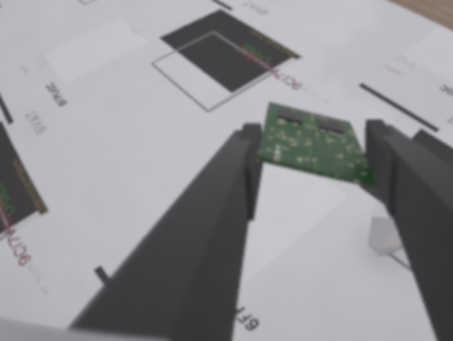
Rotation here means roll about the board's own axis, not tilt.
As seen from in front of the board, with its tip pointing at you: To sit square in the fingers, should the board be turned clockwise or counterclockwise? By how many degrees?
16° clockwise
